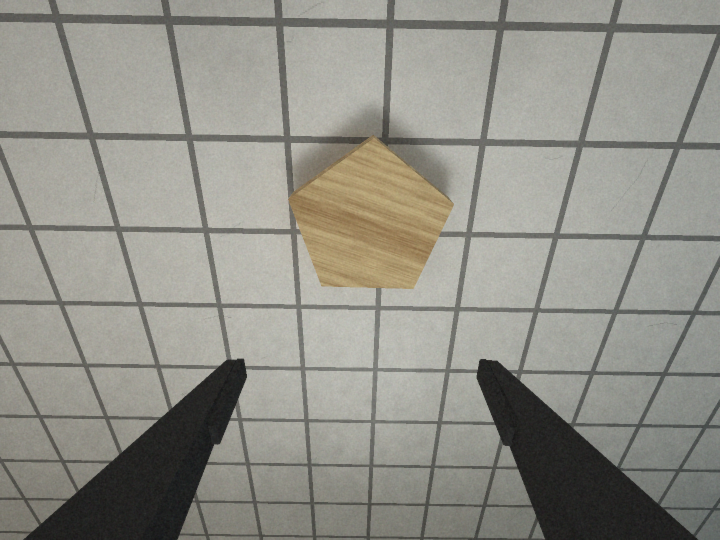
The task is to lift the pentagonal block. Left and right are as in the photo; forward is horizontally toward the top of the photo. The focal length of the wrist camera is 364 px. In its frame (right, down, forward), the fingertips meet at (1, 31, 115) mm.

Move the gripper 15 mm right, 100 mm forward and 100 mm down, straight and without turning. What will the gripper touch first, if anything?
The table
